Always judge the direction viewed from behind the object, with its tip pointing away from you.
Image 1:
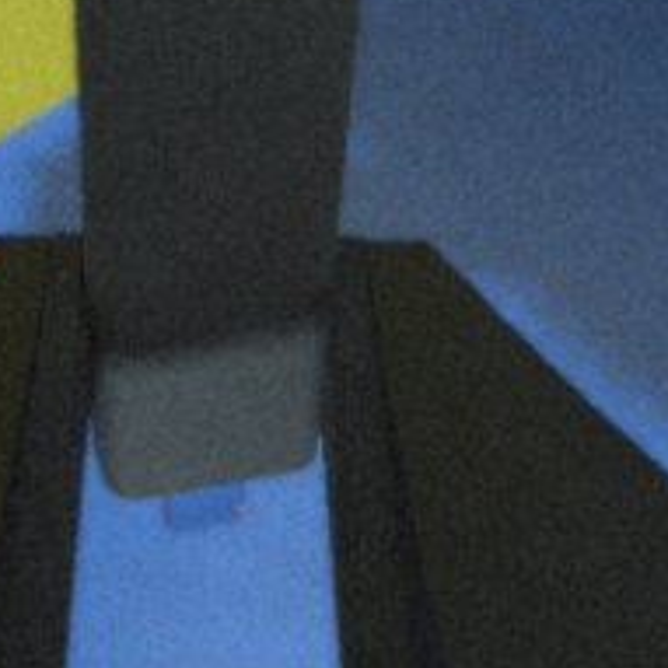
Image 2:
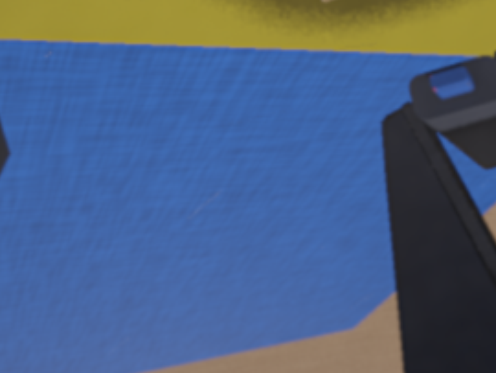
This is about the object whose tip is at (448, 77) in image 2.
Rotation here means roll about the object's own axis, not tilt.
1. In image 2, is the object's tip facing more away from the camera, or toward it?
toward

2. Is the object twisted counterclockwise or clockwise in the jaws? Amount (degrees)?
counterclockwise, 14°
